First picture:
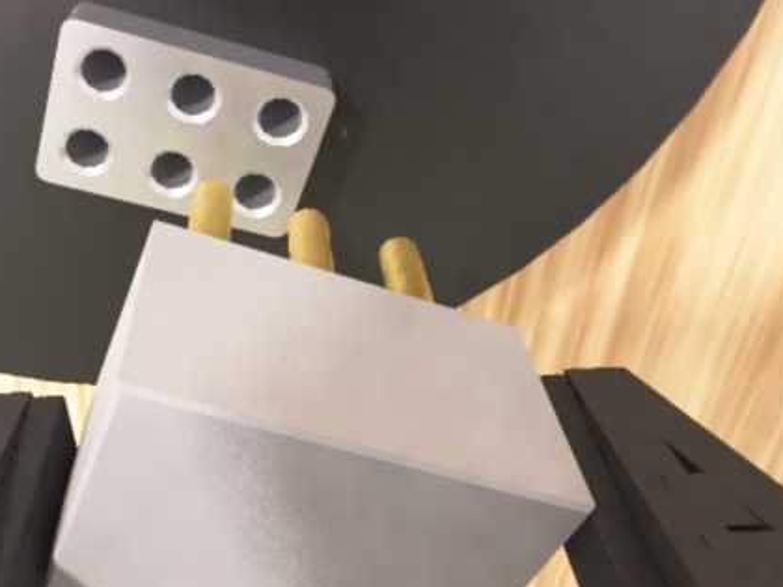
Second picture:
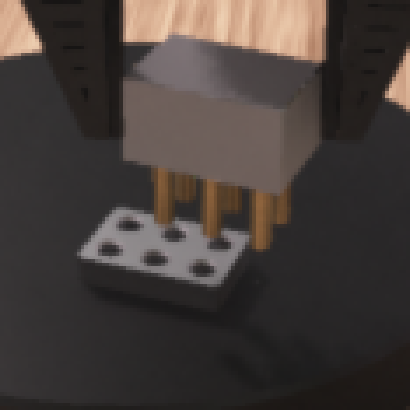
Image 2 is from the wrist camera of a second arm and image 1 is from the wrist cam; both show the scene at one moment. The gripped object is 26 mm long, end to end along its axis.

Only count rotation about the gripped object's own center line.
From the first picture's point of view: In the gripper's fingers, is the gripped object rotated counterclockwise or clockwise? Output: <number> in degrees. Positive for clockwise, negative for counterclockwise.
+23.2
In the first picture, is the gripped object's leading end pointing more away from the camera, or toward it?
Away
